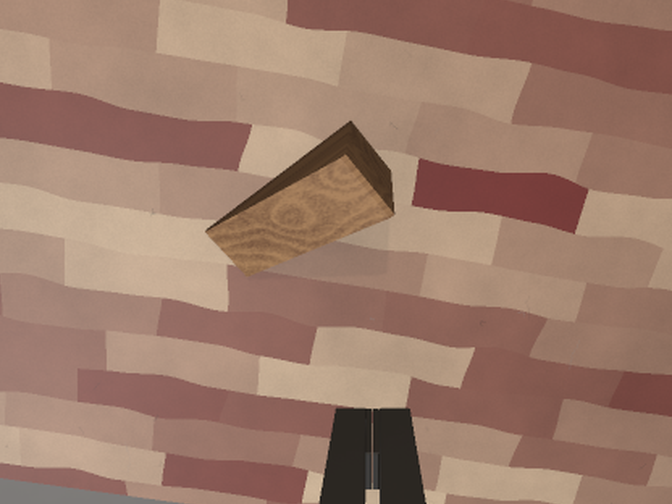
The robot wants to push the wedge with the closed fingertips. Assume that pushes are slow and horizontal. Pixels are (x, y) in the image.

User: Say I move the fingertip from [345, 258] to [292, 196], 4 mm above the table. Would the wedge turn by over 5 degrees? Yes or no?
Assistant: Yes
